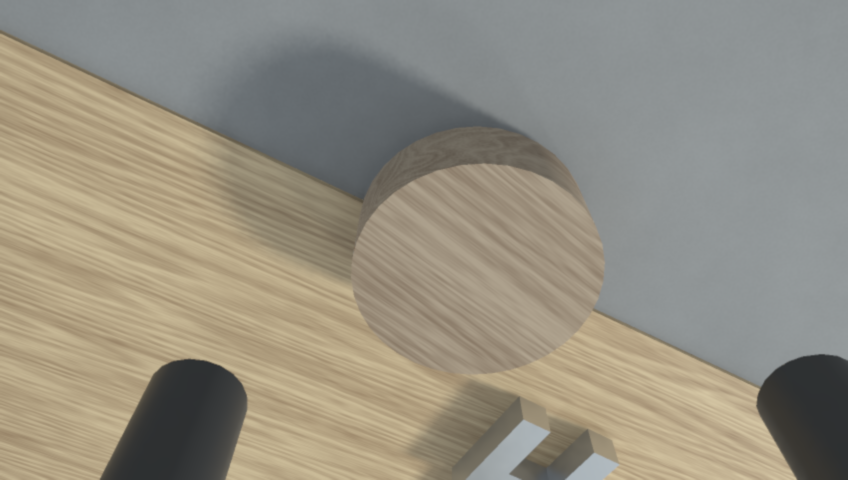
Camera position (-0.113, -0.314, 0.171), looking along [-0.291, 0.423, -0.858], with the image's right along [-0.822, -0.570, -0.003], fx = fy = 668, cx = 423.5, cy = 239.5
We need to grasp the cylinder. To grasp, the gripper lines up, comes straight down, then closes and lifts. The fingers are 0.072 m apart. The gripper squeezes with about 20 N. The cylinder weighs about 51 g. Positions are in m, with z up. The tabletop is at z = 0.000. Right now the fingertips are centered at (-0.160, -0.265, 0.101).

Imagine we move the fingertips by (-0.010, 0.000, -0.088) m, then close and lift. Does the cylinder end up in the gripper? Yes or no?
No

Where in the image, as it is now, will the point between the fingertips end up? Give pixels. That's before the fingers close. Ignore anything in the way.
(499, 166)

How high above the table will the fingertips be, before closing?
0.013 m

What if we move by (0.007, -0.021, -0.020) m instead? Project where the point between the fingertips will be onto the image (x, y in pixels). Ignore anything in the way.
(540, 193)

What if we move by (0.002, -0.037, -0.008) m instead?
(659, 164)

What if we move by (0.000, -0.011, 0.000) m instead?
(550, 342)

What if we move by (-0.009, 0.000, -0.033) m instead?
(520, 286)

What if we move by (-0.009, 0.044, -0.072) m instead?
(398, 316)

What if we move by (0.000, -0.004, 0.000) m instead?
(516, 375)
